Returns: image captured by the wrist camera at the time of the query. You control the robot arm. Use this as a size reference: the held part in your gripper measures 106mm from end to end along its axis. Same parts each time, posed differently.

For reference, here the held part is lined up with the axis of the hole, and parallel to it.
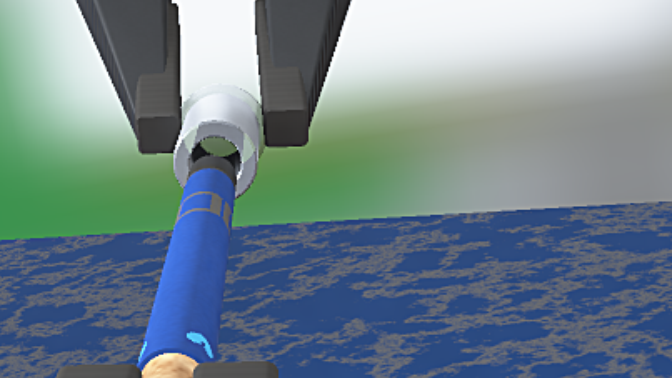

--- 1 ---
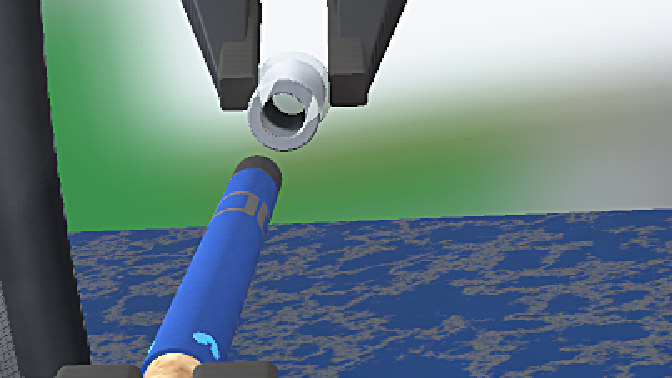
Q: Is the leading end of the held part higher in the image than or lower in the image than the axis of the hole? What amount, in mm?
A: 0.0 mm
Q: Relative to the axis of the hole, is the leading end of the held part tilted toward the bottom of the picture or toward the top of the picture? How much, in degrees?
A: 0°
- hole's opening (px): (283, 115)

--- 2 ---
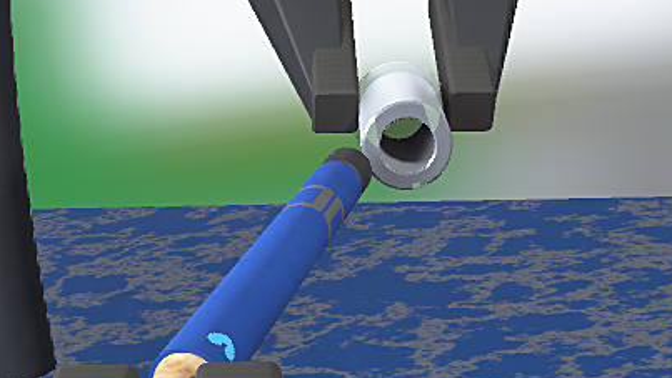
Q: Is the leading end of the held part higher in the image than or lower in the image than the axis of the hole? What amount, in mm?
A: lower, 3.7 mm
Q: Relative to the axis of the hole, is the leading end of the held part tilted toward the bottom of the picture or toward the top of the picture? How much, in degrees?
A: 0°
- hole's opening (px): (407, 146)

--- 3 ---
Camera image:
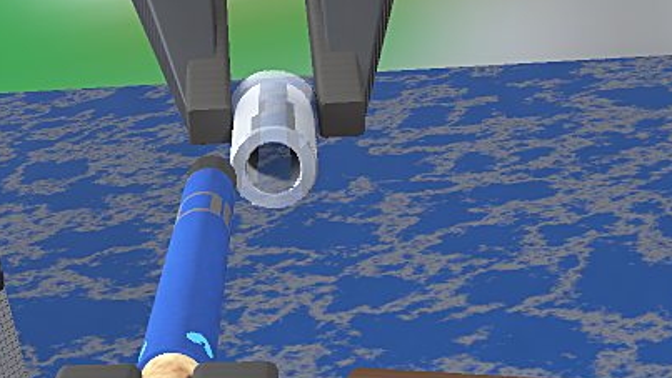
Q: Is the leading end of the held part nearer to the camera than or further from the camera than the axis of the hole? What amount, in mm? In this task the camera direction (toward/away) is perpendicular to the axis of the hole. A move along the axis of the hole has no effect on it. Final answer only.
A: further, 1.4 mm
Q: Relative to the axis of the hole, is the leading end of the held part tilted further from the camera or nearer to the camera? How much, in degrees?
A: further, 6°
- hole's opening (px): (273, 169)

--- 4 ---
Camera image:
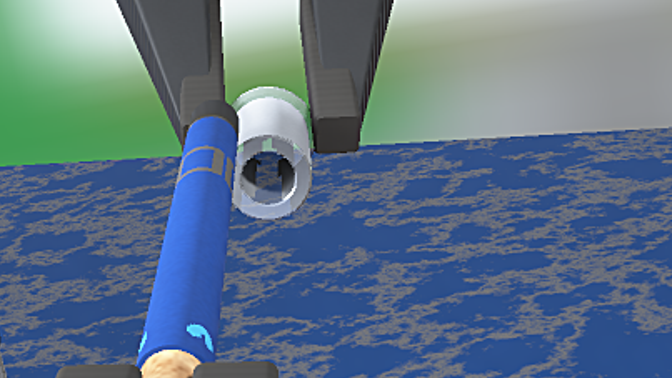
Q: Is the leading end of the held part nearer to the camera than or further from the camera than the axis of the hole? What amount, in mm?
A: nearer, 8.6 mm
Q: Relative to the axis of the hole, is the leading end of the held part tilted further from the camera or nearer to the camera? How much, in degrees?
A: nearer, 2°
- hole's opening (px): (268, 179)

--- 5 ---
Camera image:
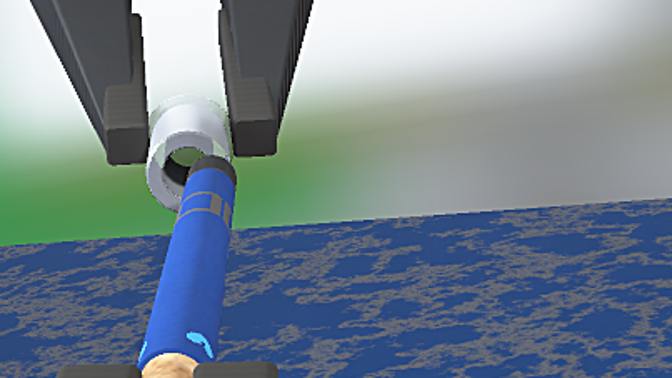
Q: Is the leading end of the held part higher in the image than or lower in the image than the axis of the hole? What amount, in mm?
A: higher, 1.6 mm
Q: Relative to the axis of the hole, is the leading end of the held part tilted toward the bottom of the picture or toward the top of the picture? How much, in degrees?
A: 0°
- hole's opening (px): (188, 173)

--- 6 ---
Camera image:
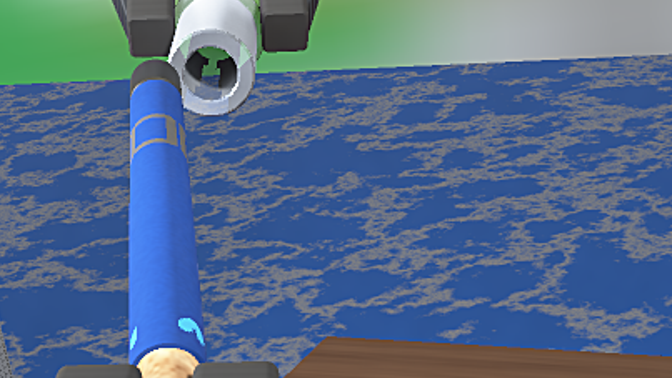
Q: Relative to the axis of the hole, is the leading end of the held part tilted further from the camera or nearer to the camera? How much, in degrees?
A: nearer, 2°
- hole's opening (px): (210, 74)
